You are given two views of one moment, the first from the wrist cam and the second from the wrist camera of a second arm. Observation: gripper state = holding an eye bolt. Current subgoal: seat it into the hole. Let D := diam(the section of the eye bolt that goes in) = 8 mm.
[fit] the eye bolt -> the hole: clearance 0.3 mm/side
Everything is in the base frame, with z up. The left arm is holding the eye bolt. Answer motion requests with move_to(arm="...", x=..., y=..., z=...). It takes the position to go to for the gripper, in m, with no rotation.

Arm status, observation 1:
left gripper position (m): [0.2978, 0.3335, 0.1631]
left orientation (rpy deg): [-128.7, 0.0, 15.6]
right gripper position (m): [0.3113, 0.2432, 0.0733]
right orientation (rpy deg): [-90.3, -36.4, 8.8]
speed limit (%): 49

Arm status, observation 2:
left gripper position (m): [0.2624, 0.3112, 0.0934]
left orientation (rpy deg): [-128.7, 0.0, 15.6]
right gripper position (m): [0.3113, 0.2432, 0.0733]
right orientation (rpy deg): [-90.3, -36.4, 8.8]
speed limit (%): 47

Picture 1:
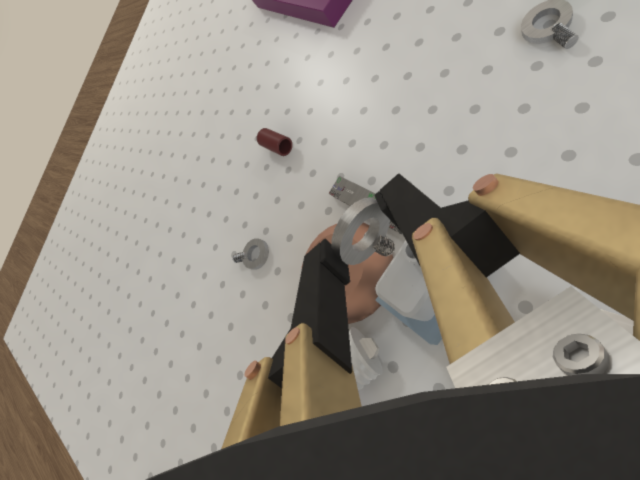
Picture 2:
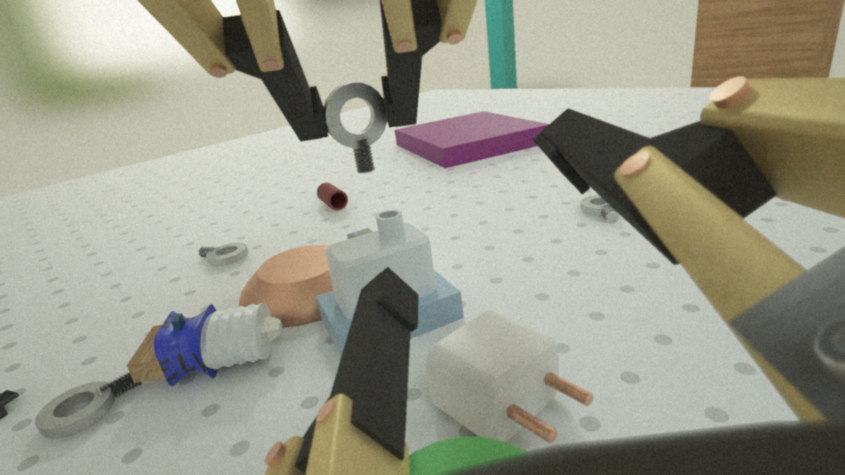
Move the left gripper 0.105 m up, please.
move_to(arm="left", x=0.2624, y=0.3112, z=0.1984)
